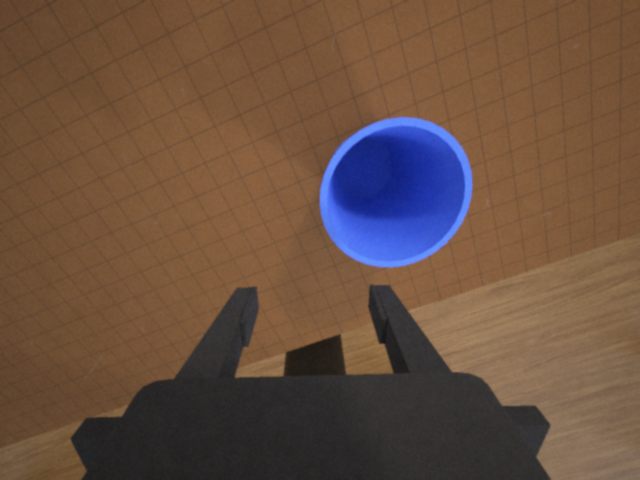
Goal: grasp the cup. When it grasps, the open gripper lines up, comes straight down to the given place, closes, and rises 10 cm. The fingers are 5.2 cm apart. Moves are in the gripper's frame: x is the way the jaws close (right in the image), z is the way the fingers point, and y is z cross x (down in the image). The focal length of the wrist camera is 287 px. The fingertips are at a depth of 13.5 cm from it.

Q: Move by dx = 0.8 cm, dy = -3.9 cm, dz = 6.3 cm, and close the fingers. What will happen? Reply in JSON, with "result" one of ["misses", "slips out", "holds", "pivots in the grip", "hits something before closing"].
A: {"result": "holds"}
